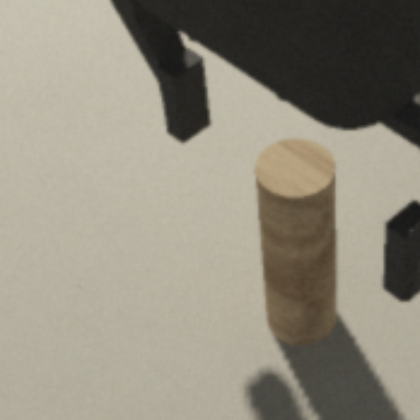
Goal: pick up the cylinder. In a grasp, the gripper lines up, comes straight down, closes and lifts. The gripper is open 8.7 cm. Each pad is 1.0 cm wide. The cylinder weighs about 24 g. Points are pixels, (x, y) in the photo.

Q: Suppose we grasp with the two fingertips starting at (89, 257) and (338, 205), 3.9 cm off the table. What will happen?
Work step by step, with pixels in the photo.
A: Way in: clear.
The fingers overlap it by 4.0 cm from their tips.
They only catch its edge, so the first finger pushes it aside.
Answer: A finger catches its edge, and pushes it aside.
